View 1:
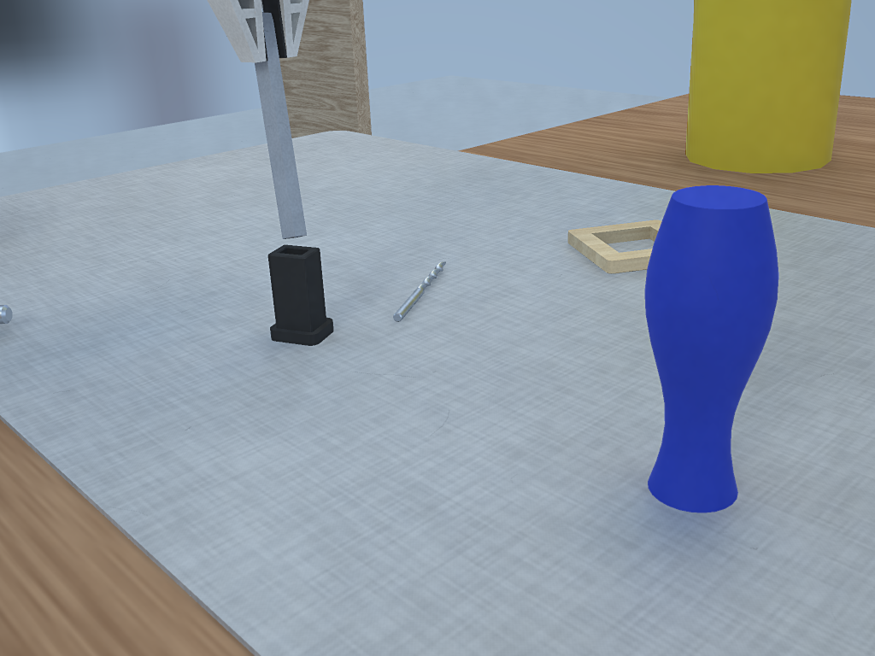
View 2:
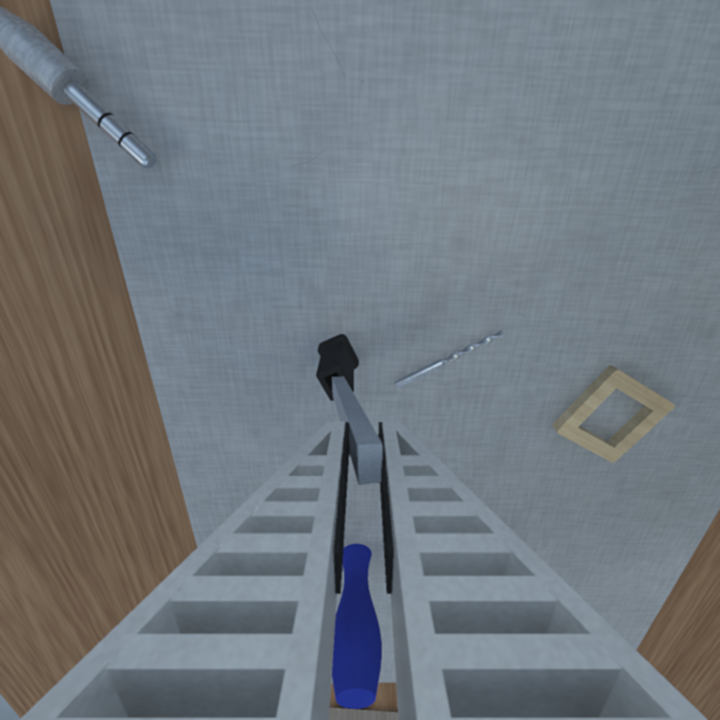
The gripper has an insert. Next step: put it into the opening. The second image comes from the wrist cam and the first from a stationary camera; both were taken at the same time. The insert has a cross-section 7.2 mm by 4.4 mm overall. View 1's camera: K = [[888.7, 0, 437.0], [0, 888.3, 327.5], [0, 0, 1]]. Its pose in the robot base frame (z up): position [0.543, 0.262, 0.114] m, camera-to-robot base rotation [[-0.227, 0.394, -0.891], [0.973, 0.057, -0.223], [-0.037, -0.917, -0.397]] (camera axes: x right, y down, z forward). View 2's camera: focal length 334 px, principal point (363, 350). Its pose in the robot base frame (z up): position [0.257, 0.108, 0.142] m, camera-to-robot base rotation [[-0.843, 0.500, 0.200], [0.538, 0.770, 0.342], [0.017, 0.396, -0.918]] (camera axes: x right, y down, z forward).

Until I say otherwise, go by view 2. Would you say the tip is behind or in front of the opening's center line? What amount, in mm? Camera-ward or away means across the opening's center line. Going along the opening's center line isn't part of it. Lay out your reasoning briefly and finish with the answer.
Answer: View 2: tip at (338, 386), opening at (334, 383)
View 1: tip at (294, 237), opening at (293, 250)
Let g be the gap along the axis, d the offset away from view 2's camera, and s the offset to the right in view 2
s ≈ 1.4 mm
In view 2 it looks 0.8 mm out along the axis: 0.49 g + 0.87 d - 0.01 s = 0.8
In view 1 it looks 4.1 mm out along the axis: 0.95 g - 0.27 d + 0.14 s = 4.1
Solving: g = 3.8 mm, d = -1.2 mm
Final answer: in front, 1.2 mm
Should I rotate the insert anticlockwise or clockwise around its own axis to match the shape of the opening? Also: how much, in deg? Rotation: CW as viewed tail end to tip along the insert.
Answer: anticlockwise, 25 degrees
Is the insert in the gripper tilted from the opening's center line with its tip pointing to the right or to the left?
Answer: left
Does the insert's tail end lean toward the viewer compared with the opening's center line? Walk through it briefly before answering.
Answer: Tip at (338, 386)
50 mm back along its center line: (356, 430)
If it were straight, that would be at (327, 490)
The difference has a component of 54.0 px toward the viewer
At about 3.41 px/mm, that's 54.0 / 3.41 = 15.8 mm
Its tail end leans asin(15.8 / 50) = 18° that way, so its tip points away from the viewer
Final answer: yes
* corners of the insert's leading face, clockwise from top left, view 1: (282, 239), (295, 236), (307, 235), (294, 238)
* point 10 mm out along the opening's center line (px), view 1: (290, 219)
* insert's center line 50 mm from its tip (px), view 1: (269, 74)
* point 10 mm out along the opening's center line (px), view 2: (333, 397)
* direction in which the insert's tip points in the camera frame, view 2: [-0.16, -0.10, 0.98]
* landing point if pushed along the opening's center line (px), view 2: (338, 381)
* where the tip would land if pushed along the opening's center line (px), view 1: (295, 249)
